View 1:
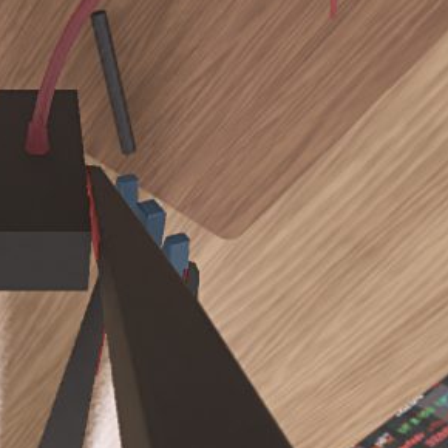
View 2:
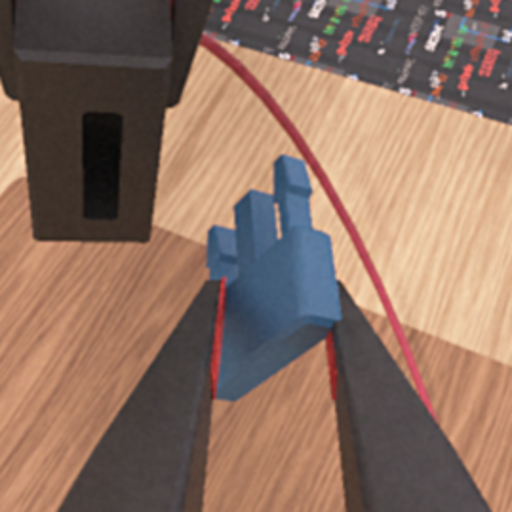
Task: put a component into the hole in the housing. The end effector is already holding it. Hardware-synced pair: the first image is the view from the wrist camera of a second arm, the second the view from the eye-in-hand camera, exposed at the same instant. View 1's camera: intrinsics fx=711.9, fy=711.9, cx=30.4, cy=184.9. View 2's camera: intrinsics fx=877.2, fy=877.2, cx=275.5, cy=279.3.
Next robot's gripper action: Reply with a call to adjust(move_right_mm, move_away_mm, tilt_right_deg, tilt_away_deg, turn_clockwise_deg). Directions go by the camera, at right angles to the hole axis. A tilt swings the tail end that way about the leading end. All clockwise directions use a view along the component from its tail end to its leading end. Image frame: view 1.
adjust(-27.2, -6.8, 1, 1, -21)
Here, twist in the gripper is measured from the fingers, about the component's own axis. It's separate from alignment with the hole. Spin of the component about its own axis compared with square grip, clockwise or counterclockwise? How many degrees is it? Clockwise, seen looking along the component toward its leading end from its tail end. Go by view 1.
clockwise, 31.5 degrees
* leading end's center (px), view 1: [151, 206]
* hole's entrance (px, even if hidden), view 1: [37, 207]
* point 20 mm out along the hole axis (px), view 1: [36, 269]
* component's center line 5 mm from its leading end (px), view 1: [148, 222]
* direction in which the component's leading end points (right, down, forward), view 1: [0.01, -0.80, -0.60]
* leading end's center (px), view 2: [253, 198]
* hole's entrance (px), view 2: [101, 171]
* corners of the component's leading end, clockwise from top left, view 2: [281, 153], [306, 161], [229, 237], [206, 232]
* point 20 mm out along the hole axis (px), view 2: [101, 269]
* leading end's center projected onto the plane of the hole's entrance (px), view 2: [252, 187]
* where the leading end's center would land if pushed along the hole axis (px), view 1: [152, 198]
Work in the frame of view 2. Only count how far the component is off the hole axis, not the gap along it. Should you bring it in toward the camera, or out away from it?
In toward the camera
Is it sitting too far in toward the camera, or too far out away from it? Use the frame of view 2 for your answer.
Too far out away from it
